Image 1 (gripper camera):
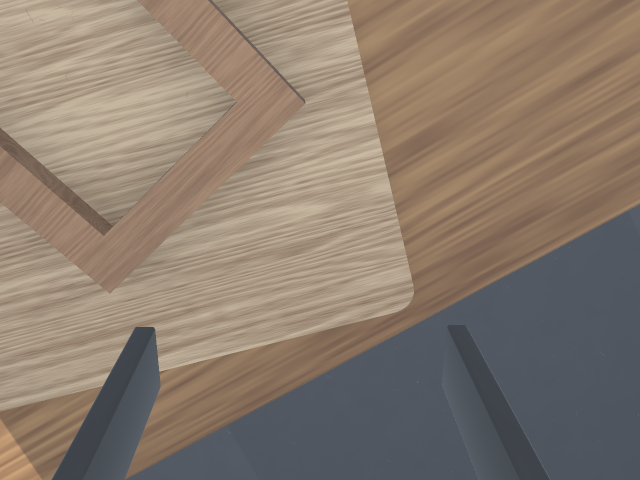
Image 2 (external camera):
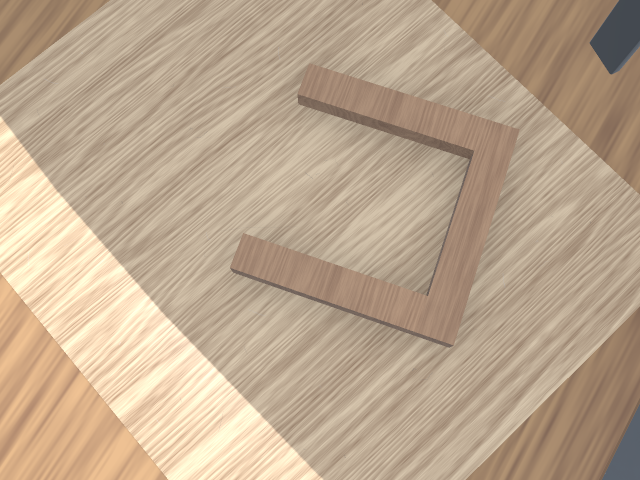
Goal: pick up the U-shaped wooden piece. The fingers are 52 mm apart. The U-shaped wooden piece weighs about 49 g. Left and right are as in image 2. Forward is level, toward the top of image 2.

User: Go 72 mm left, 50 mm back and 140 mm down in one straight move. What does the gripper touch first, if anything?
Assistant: Nothing
